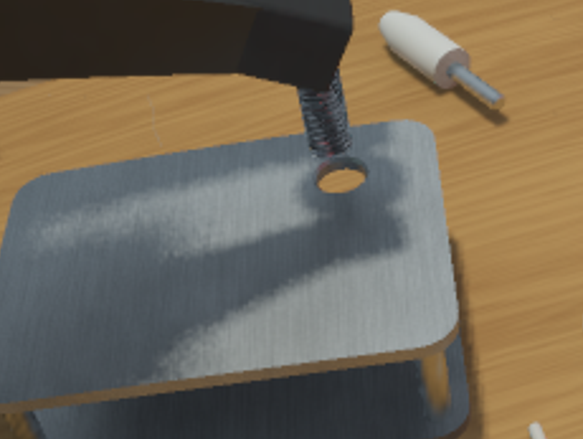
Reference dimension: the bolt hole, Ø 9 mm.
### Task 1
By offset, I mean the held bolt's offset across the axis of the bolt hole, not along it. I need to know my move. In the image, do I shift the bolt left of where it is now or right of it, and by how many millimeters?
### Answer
Right of it, 1 mm
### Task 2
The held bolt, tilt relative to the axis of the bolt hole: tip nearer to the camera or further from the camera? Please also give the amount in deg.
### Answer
4.0° nearer
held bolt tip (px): (330, 146)
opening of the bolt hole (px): (340, 174)
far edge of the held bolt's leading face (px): (328, 135)
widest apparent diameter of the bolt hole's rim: 50 px
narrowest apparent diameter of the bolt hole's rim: 31 px
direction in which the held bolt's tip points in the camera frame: [0.08, 0.71, 0.70]
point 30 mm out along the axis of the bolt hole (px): (313, 35)
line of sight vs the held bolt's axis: 56.7°
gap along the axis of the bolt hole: 7 mm
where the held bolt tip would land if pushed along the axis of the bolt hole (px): (336, 175)
